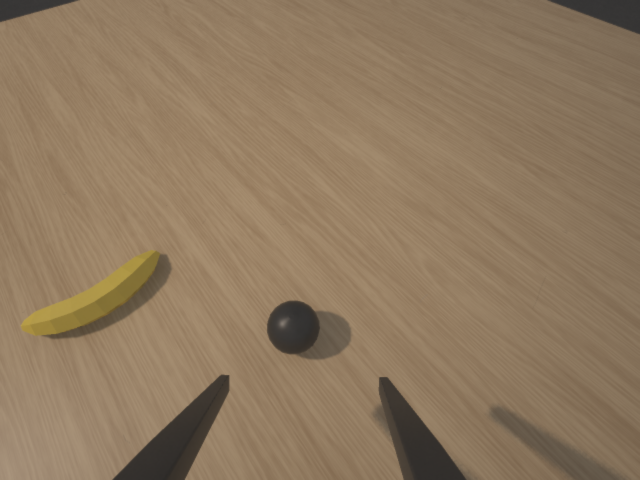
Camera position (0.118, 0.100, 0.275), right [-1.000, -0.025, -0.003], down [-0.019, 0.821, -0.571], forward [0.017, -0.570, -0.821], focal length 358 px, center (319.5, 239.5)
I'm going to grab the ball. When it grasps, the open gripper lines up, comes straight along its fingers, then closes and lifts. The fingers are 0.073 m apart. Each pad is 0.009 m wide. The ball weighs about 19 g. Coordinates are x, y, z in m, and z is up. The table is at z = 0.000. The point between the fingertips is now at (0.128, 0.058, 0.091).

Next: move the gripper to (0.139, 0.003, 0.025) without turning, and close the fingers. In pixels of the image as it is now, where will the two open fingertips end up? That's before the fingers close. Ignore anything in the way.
(246, 325) and (346, 326)

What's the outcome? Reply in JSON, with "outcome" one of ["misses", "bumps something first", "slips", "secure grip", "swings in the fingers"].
{"outcome": "secure grip"}

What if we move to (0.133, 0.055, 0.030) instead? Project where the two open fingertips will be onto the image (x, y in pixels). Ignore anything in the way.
(243, 401) and (358, 402)

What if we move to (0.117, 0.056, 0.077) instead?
(255, 386) and (395, 388)

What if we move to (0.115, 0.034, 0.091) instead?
(261, 335) and (400, 336)

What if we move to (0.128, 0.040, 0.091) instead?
(235, 347) and (376, 349)
